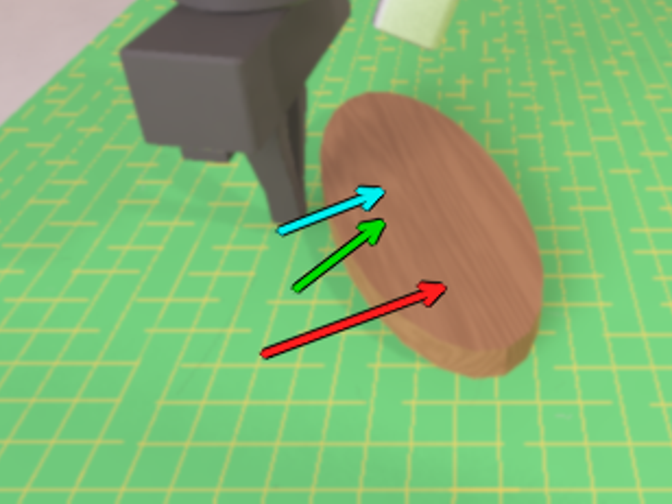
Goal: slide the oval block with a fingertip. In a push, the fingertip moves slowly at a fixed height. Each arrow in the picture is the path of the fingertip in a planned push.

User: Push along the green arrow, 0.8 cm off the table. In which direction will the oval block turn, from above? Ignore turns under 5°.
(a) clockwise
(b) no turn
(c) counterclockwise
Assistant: b
